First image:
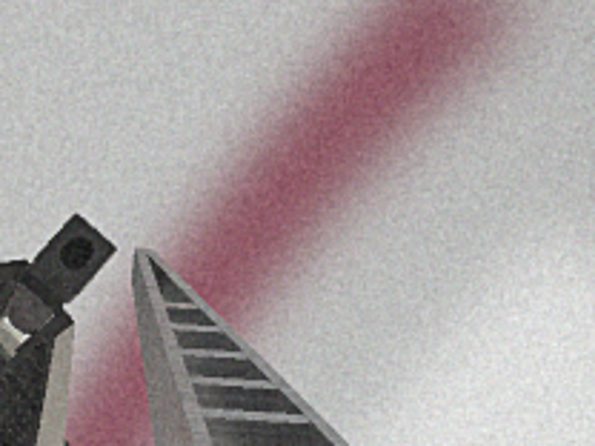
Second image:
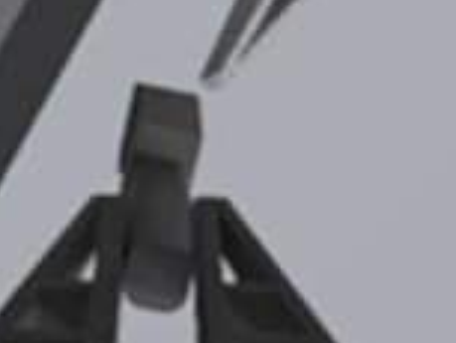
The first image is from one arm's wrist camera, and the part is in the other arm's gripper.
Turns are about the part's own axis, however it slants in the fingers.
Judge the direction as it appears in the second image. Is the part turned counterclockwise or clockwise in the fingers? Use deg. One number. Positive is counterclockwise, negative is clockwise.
-11
